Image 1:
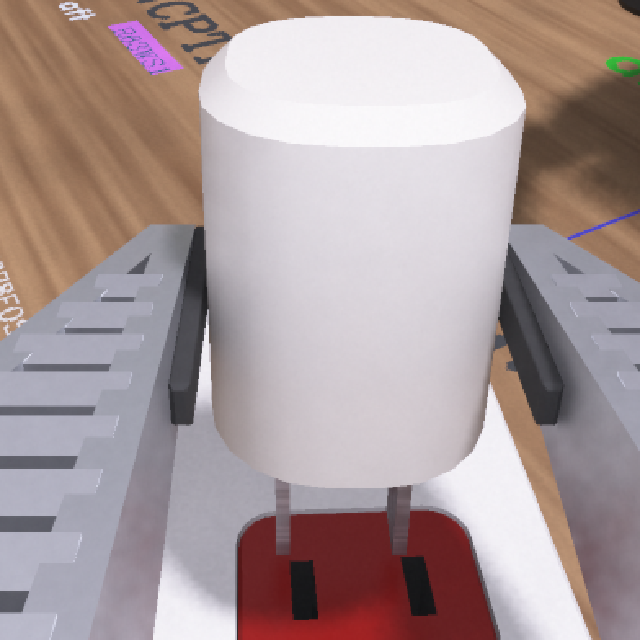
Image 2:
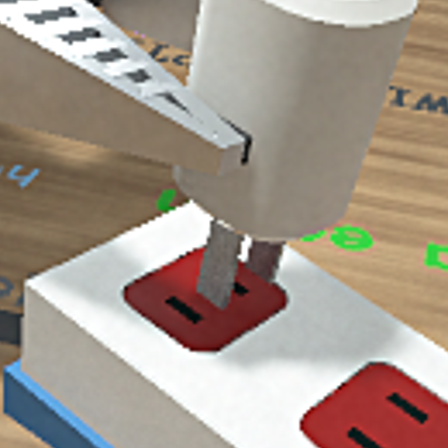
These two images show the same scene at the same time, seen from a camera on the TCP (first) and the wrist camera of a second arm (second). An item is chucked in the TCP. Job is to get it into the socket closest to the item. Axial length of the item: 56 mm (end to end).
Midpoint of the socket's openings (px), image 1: (361, 587)
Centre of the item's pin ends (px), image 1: (339, 534)
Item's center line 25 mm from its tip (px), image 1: (346, 354)
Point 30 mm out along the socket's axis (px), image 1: (373, 369)
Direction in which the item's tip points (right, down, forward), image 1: [0.00, 0.90, 0.44]
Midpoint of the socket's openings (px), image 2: (207, 295)
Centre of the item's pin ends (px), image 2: (235, 287)
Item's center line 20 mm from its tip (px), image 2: (260, 191)
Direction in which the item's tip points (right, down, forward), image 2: [-0.19, 0.68, 0.71]
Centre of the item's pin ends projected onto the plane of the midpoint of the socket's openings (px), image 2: (231, 303)
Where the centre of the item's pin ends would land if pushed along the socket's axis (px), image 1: (338, 557)
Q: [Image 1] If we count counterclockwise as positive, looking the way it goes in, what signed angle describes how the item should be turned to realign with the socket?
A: 3°
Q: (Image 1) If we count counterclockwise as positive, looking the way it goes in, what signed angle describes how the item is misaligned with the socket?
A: -3°
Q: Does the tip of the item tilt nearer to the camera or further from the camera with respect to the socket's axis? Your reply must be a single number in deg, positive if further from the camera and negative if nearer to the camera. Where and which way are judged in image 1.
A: 0
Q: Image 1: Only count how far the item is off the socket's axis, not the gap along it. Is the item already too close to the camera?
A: No
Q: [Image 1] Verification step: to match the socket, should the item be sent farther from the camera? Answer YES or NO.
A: NO
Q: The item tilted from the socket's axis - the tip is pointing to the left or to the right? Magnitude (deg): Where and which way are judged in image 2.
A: 0 deg
